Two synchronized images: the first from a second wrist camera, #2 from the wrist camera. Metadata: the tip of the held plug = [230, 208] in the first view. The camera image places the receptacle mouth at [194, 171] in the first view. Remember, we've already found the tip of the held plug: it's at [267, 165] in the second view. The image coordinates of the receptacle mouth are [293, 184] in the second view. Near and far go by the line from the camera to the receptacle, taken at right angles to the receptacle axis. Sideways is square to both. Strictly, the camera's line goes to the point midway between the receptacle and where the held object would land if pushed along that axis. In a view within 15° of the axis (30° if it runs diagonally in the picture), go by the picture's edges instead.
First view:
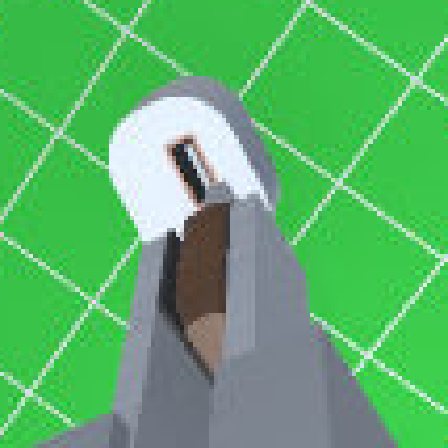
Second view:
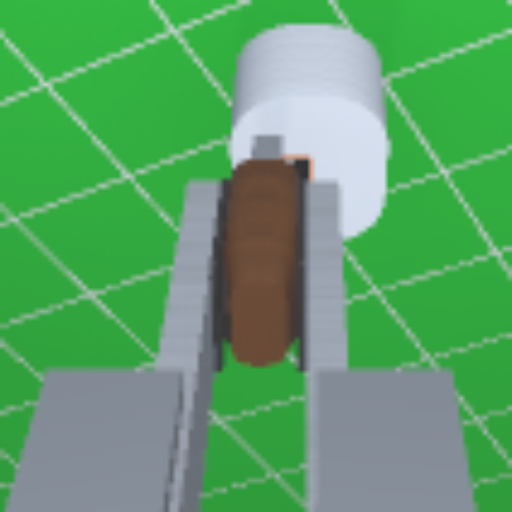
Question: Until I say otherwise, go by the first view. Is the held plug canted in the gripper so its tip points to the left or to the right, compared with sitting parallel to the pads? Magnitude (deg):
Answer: 0°
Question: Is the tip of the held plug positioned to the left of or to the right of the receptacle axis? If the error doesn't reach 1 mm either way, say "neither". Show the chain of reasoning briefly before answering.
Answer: Tip at [230, 208], receptacle at [194, 171]
Gap along the axis ≈ 3.7 mm
Pushed straight in, it lands at [233, 201]
Its miss has a component of 48.4 px to the right
Scale that way ≈ 5.25 px/mm
Offset = 48.4 / 5.25 = 9.2 mm
Answer: Right
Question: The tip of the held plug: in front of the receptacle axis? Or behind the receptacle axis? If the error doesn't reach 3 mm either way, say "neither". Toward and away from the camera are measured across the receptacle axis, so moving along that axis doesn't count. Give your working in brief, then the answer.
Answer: The first view: tip at [230, 208], receptacle at [194, 171]
The second view: tip at [267, 165], receptacle at [293, 184]
Let g be the gap along the axis, d the offset away from the first view's camera, and s the offset to the right in the first view
s ≈ 9.2 mm
In the first view it looks 2.4 mm out along the axis: 0.36 g + 0.93 d - 0.06 s = 2.4
In the second view it looks -2.9 mm out along the axis: 0.75 g - 0.41 d - 0.53 s = -2.9
Solving: g = 3.6 mm, d = 1.8 mm
Answer: neither
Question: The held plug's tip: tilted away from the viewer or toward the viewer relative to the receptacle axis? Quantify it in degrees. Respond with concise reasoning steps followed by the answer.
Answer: Tip at [230, 208]
30 mm back along its center line: [225, 315]
If it were straight, that would be at [202, 276]
The difference has a component of 27.0 px away from the viewer
At about 5.96 px/mm, that's 27.0 / 5.96 = 4.5 mm
Its back end leans asin(4.5 / 30) = 9° that way, so its tip points toward the viewer
Answer: 9° toward
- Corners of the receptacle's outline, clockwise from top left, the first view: [168, 148], [190, 137], [220, 194], [198, 205]
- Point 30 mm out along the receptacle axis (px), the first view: [159, 231]
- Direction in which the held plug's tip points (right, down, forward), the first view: [0.00, -0.36, 0.93]
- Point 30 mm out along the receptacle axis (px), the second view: [291, 340]
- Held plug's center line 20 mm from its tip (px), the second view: [263, 242]
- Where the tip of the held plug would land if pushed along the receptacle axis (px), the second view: [268, 149]
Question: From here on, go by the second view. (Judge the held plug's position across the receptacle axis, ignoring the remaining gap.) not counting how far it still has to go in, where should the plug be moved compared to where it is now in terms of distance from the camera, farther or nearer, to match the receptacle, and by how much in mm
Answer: farther, 8.3 mm
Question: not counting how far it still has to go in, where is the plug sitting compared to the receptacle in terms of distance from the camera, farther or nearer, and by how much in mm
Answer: nearer, 8.3 mm
